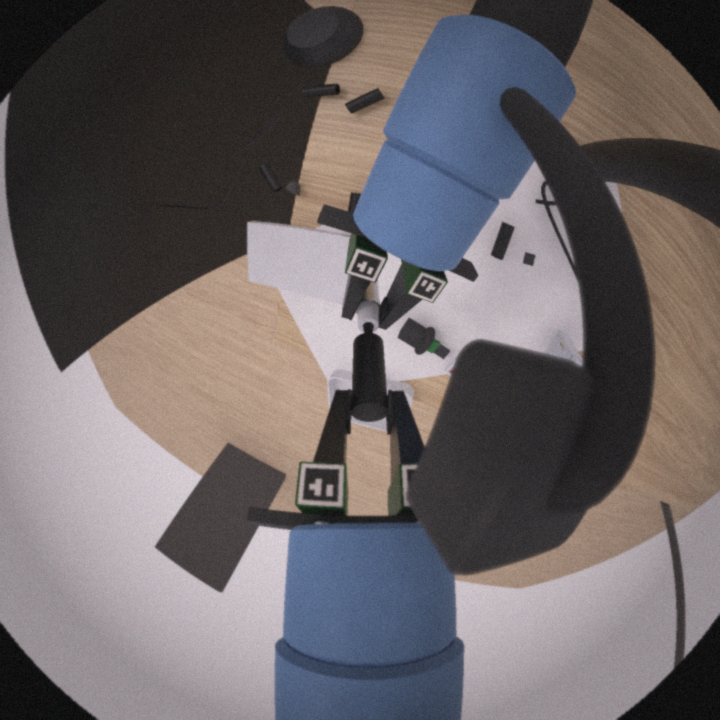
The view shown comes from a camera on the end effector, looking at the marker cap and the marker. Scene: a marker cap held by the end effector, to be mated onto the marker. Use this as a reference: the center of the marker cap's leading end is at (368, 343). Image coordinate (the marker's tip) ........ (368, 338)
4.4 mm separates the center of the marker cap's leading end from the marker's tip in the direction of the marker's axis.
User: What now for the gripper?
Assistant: It's lined up and straight, so guide it straight on.
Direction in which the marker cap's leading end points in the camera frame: [0.01, -0.75, 0.66]
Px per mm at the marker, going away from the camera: 1.2
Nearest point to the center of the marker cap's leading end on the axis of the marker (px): (368, 343)
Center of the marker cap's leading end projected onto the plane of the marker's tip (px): (368, 337)
